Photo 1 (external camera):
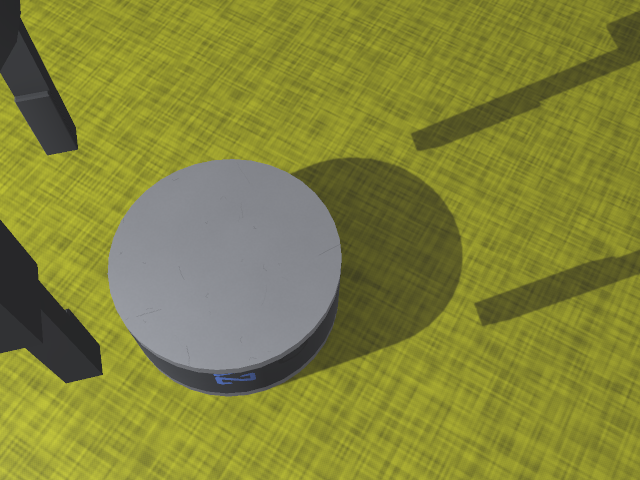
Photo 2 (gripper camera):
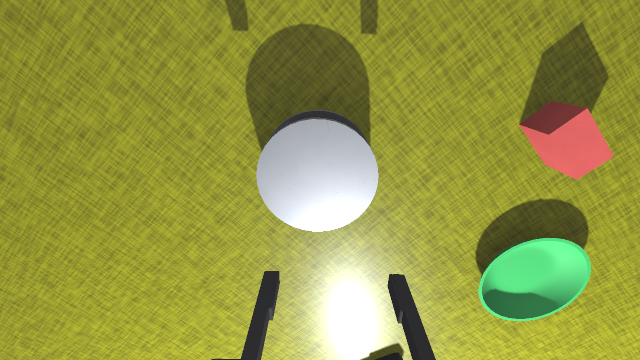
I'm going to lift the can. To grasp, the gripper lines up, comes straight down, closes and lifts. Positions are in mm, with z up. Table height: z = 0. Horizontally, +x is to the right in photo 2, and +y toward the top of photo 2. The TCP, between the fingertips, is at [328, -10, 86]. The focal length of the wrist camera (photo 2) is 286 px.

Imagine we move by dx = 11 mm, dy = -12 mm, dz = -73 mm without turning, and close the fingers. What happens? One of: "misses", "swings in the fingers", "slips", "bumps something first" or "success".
misses

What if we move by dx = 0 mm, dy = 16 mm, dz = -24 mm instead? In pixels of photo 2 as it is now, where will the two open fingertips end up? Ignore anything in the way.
[283, 232] and [382, 234]

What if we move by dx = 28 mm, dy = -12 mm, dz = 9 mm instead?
[327, 305] and [438, 308]
